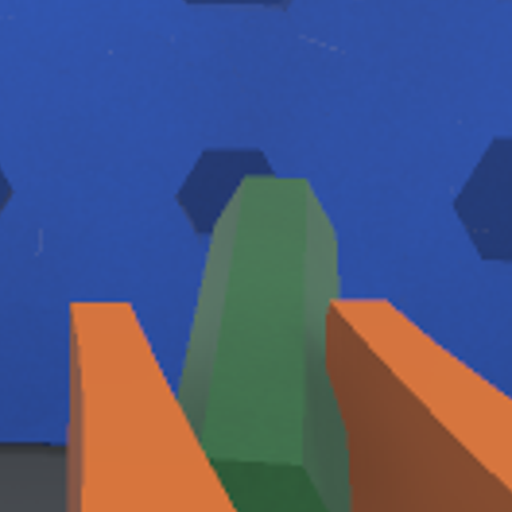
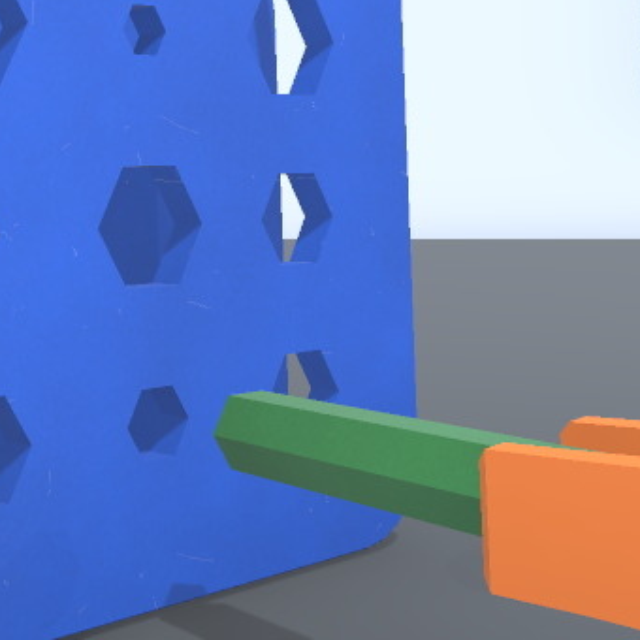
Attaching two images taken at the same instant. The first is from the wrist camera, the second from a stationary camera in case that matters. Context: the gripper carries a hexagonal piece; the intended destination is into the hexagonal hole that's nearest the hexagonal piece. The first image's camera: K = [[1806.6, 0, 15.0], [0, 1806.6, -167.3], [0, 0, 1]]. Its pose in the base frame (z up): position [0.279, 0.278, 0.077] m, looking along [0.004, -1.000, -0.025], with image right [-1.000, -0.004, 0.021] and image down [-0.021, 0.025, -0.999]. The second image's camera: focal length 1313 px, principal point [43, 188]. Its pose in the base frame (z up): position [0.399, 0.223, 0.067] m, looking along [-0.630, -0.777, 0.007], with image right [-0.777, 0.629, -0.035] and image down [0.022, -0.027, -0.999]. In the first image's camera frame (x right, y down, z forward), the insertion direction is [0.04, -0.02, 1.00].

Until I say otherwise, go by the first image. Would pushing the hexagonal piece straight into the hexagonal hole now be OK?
Not yet. Swing the hexagonal piece's rear end 7 degrees right, pivoting on its tip. Shift the hexagonal piece 3.1 mm left. Then guide it straight in.
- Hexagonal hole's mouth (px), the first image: [232, 198]
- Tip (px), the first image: [274, 229]
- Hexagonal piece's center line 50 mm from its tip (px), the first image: [262, 384]
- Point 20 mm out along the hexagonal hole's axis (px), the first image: [248, 242]
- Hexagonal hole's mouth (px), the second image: [158, 423]
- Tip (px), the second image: [246, 429]
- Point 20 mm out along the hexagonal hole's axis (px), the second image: [250, 439]
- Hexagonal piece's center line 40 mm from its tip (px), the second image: [451, 475]
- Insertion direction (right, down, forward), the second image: [-0.60, 0.03, 0.80]
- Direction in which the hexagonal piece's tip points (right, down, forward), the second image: [-0.50, 0.02, 0.87]
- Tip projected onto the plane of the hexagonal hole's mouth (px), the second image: [172, 417]
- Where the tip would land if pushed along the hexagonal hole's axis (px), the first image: [259, 194]
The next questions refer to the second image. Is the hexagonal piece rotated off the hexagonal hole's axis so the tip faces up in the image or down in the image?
Up
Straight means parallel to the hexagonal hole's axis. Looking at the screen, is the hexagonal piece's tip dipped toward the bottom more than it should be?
No
